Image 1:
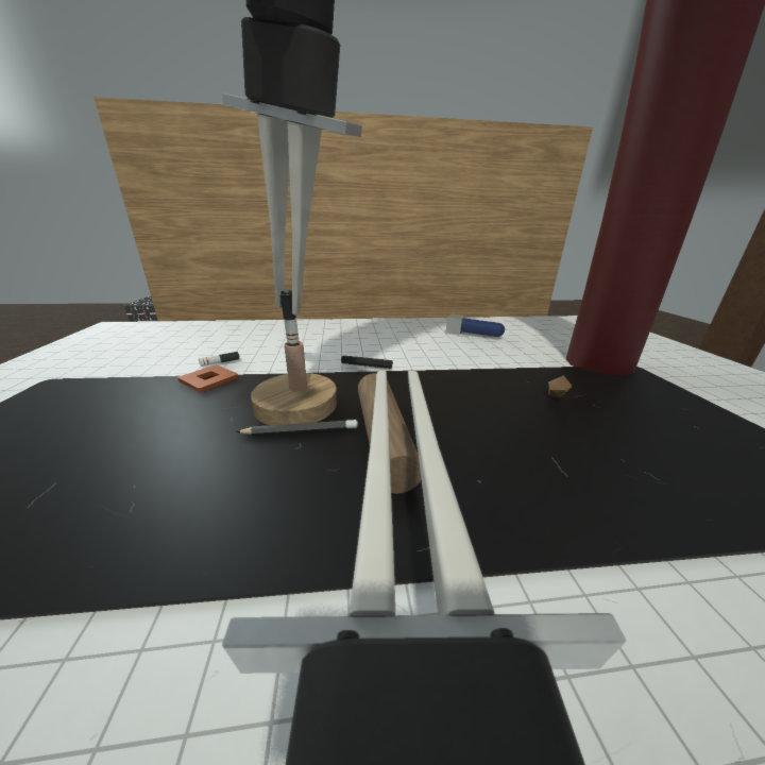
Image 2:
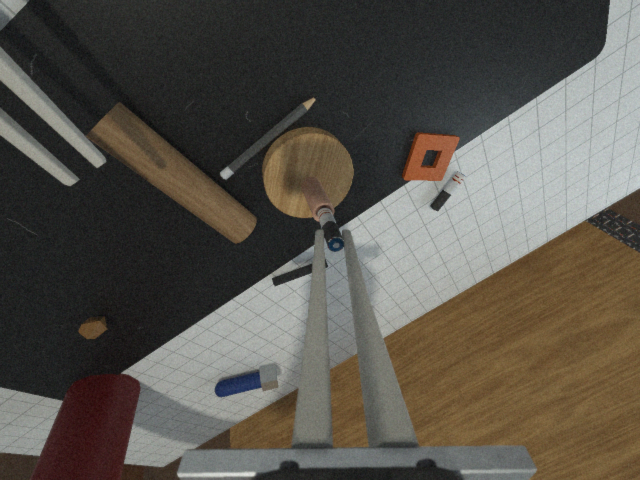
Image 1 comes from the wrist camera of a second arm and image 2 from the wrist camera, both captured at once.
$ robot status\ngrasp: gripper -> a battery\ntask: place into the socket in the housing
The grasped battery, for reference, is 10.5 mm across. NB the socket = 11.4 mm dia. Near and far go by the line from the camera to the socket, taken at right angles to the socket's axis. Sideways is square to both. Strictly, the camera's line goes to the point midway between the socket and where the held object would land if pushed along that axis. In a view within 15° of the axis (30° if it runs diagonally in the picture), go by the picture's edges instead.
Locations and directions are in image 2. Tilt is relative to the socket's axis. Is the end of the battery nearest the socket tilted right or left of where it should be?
right
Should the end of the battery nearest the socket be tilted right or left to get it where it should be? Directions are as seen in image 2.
left
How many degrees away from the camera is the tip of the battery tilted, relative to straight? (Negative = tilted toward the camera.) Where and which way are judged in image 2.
10°
